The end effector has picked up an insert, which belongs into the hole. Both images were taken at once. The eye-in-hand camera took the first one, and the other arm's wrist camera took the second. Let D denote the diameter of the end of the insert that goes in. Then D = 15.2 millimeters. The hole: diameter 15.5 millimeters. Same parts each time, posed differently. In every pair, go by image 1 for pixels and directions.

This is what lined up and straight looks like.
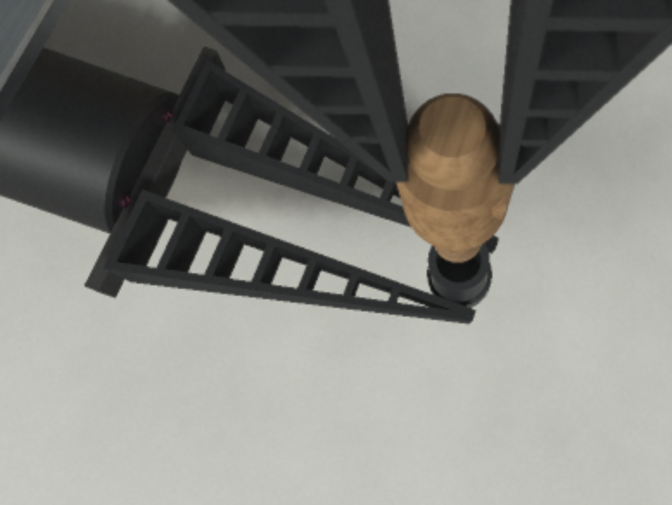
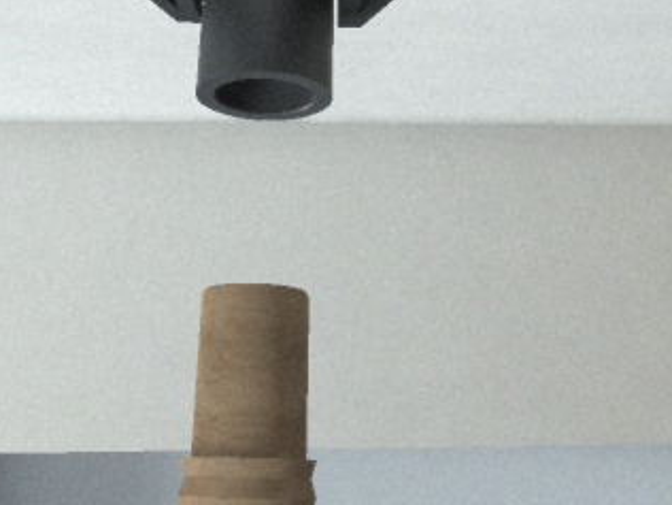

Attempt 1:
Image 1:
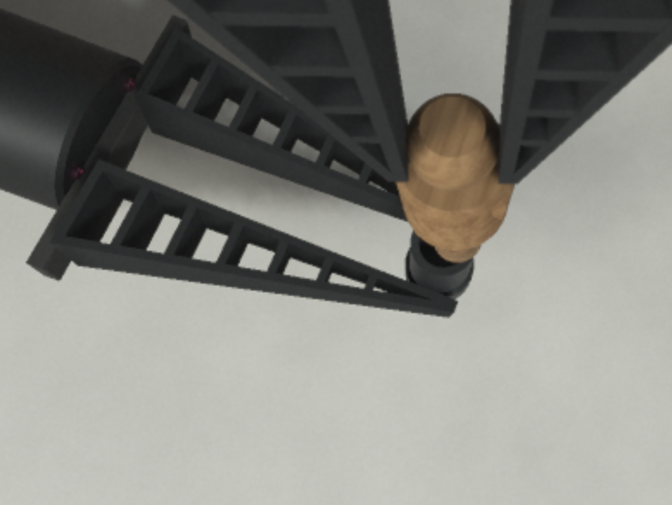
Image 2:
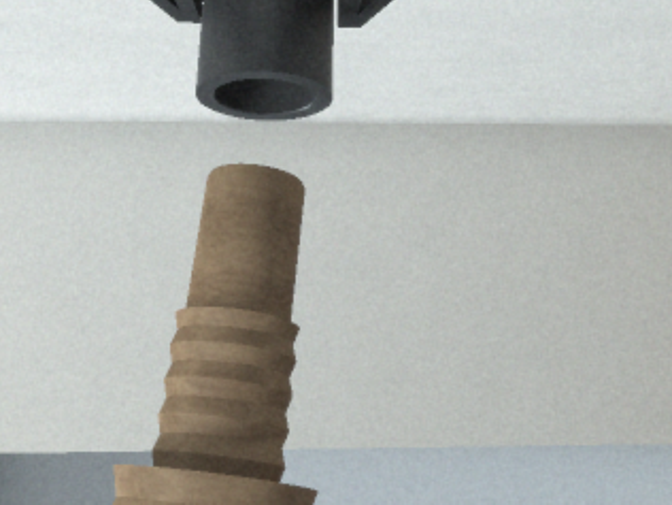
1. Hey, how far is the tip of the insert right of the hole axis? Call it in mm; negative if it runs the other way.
4
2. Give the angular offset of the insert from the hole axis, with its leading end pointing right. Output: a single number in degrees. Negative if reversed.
4
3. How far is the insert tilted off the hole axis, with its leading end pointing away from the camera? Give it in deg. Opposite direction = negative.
4
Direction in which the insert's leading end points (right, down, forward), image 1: [0.00, 0.34, 0.94]

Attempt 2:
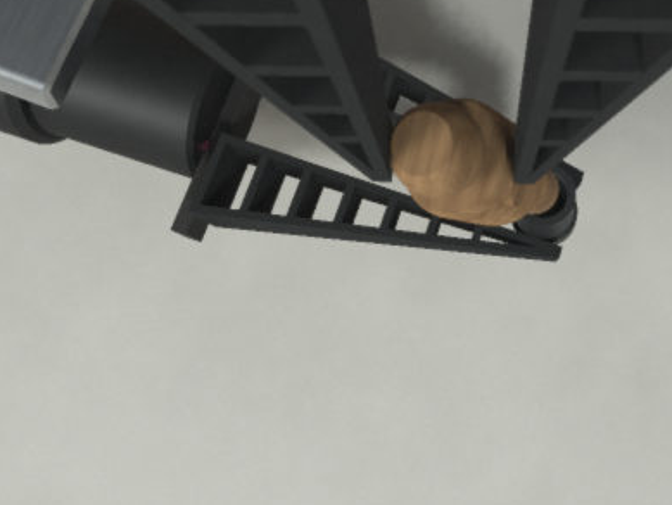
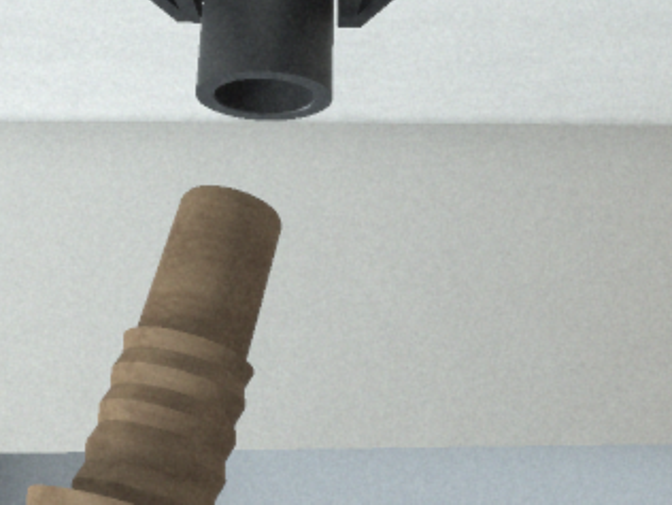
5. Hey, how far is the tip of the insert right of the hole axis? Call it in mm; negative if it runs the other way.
-3
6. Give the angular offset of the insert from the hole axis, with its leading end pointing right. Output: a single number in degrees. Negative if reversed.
14
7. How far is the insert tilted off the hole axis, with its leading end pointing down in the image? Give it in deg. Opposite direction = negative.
-8
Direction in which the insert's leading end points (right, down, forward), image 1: [0.34, 0.13, 0.93]

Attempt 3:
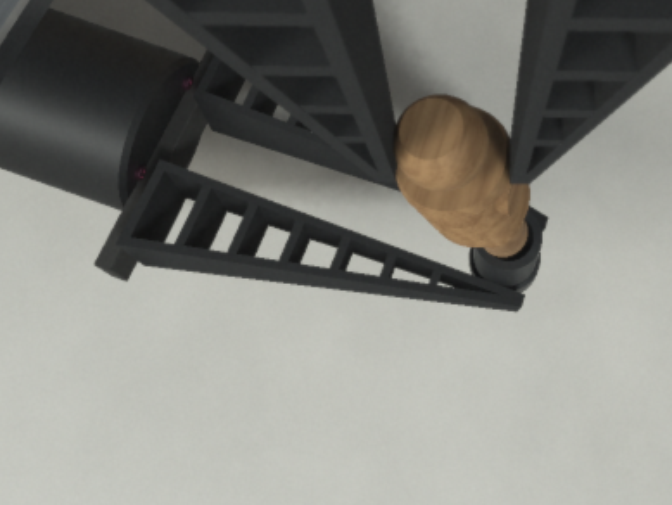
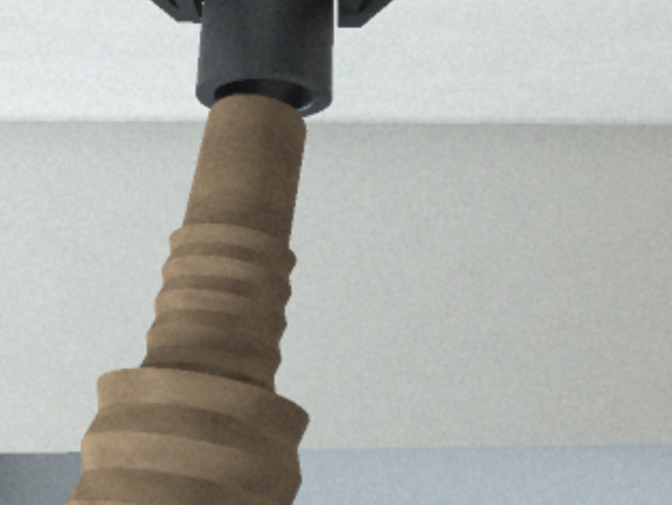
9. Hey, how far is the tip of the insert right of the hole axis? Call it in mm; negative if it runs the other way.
-2
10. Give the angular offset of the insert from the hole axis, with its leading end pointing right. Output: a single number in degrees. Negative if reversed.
11
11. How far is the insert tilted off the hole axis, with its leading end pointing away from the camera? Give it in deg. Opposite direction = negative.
6
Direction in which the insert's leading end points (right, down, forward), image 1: [0.21, 0.31, 0.93]
